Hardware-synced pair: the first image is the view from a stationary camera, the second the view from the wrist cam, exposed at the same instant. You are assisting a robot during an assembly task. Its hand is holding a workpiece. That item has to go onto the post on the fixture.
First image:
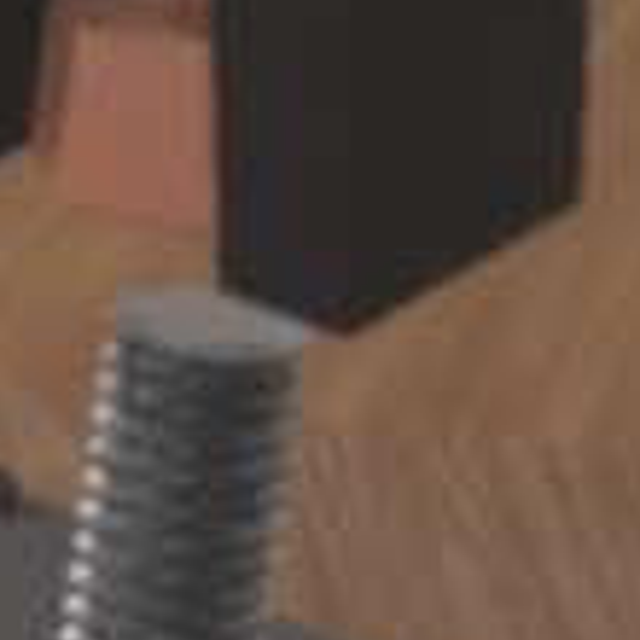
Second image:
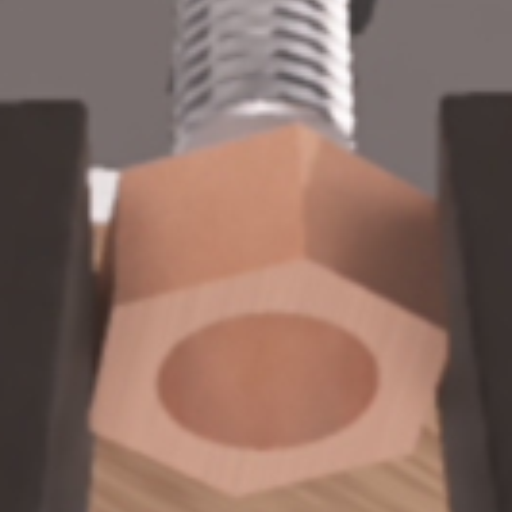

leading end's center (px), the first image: [206, 192]
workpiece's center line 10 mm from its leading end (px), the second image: [268, 380]
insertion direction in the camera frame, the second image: [-0.03, -0.61, 0.79]
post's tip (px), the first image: [211, 317]
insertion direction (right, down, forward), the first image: [-0.15, 0.98, 0.16]
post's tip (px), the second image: [262, 169]
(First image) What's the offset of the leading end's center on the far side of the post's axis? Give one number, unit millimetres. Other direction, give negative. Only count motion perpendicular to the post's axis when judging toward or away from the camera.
-1.6
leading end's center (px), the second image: [263, 243]
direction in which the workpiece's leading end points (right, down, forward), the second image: [-0.05, -0.61, 0.79]
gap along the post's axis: 7.7 mm
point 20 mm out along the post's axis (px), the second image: [265, 437]
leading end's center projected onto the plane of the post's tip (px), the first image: [187, 321]
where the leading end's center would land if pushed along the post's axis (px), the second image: [262, 147]
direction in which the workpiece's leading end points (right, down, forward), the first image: [-0.13, 0.98, 0.16]
